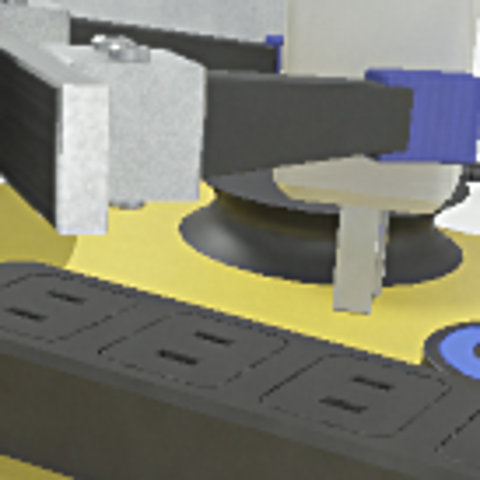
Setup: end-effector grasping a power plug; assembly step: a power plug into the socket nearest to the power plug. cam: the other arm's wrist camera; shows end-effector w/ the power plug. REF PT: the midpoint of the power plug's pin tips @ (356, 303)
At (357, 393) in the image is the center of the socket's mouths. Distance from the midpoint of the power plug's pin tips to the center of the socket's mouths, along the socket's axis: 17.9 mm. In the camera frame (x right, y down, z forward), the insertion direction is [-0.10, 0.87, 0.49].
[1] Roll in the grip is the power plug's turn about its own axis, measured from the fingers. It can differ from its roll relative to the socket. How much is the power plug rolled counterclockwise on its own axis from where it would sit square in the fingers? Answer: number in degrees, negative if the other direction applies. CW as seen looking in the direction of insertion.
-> -32
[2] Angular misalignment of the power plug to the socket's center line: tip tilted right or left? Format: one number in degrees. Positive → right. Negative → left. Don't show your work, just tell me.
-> +1
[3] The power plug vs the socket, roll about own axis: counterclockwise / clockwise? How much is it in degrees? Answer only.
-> counterclockwise, 17°
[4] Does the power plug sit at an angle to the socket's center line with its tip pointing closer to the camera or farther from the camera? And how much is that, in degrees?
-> closer, 5°
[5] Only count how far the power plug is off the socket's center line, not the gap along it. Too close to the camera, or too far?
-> Too close.
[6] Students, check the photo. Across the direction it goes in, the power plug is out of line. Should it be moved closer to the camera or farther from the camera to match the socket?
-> Farther
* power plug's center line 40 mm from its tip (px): (381, 49)
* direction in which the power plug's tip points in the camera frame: [-0.08, 0.90, 0.42]
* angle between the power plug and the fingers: 90°
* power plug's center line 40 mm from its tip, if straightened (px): (386, 53)
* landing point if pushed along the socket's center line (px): (344, 403)
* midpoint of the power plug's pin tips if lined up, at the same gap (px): (370, 294)
